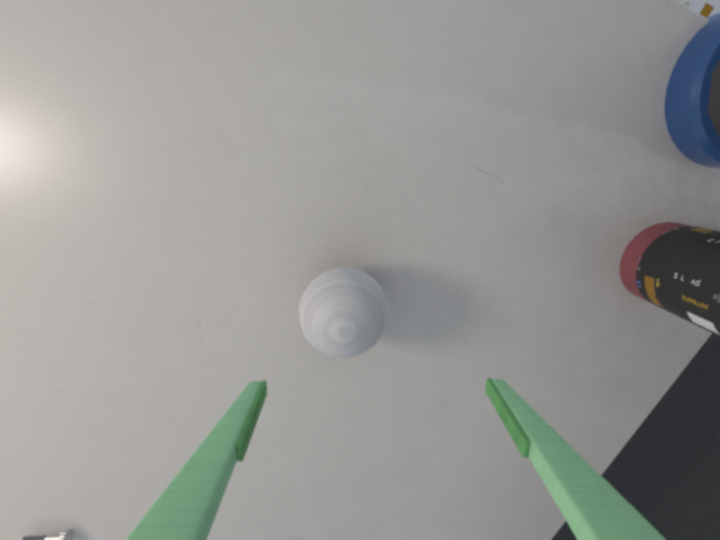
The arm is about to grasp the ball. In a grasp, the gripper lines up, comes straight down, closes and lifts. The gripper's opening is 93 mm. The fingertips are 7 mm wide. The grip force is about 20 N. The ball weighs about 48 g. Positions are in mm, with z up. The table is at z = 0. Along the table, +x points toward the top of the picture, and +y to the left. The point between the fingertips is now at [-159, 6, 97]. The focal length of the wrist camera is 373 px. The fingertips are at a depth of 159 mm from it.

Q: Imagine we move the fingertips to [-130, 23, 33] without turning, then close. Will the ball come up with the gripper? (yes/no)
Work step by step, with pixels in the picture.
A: Open fingertips: [258, 275] and [422, 274]
Their height above the table: 33 mm
Way in: clear.
The fingers overlap it by 8 mm from their tips.
They only catch its edge, so the first finger pushes it aside.
Answer: no
